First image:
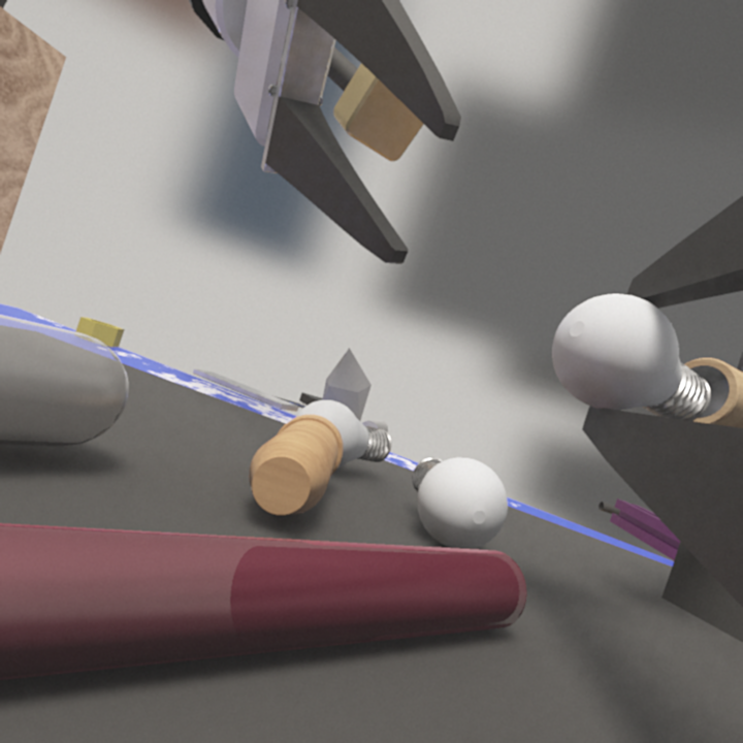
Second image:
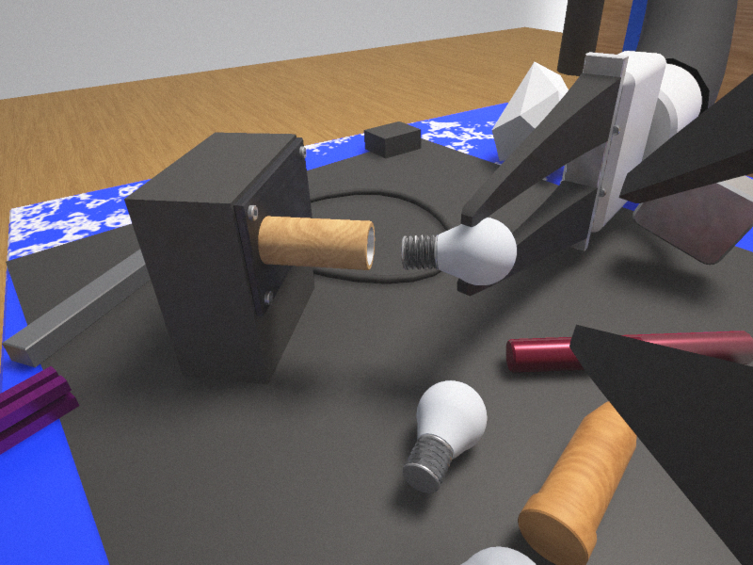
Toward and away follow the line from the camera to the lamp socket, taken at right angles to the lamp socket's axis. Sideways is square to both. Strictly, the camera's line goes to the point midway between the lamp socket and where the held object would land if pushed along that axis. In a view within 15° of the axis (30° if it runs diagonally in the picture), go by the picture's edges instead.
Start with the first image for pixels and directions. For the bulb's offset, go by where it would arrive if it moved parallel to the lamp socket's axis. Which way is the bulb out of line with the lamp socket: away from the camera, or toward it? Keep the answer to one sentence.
It is out of line toward the camera.
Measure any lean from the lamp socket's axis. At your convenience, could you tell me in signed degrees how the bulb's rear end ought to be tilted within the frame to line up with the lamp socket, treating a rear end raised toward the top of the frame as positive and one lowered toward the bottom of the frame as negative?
-5.4°
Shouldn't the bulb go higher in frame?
Yes
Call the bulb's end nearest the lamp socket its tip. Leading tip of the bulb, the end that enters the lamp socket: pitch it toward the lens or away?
Away
